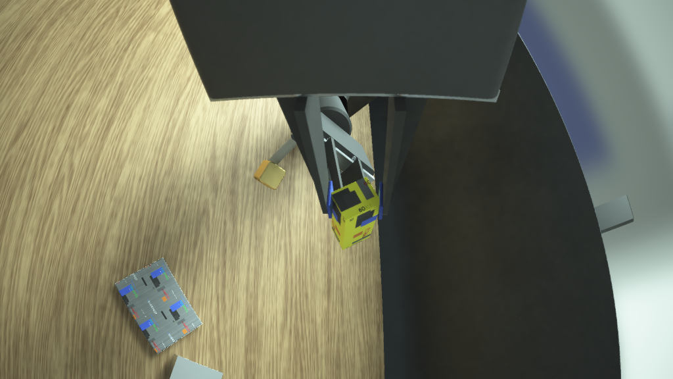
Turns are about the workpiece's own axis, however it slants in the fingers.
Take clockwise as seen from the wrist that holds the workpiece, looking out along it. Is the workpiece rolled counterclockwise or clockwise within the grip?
counterclockwise
